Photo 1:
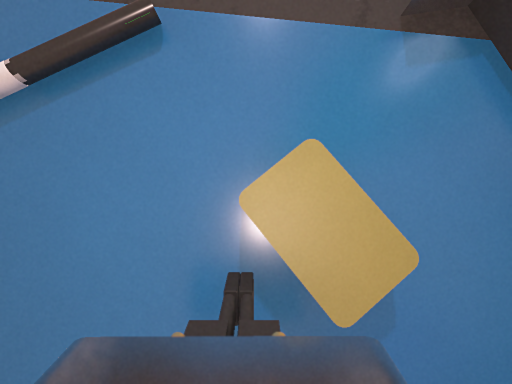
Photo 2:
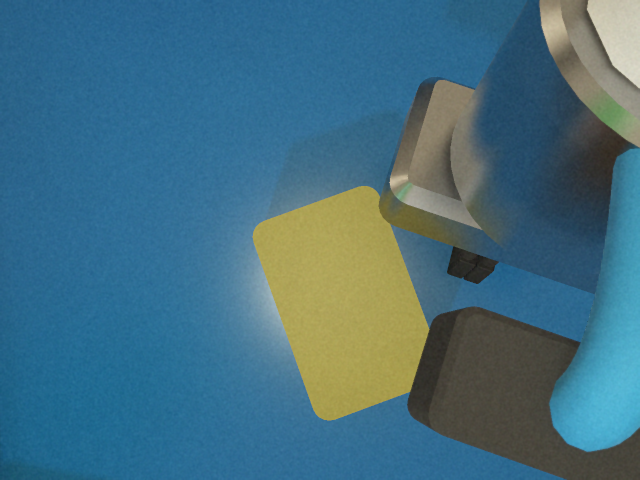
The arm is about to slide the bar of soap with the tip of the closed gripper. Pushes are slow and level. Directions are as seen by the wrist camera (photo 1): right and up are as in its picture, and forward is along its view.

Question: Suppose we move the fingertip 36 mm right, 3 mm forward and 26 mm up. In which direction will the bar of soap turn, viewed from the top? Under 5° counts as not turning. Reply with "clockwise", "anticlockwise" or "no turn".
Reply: no turn

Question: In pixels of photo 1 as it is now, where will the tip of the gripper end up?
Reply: [299, 242]

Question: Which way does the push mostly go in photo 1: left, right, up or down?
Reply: right

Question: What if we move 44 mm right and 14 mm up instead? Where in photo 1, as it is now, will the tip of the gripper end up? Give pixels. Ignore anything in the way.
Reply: [313, 263]

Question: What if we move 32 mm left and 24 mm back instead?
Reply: [173, 308]

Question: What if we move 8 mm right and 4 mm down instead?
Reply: [253, 294]
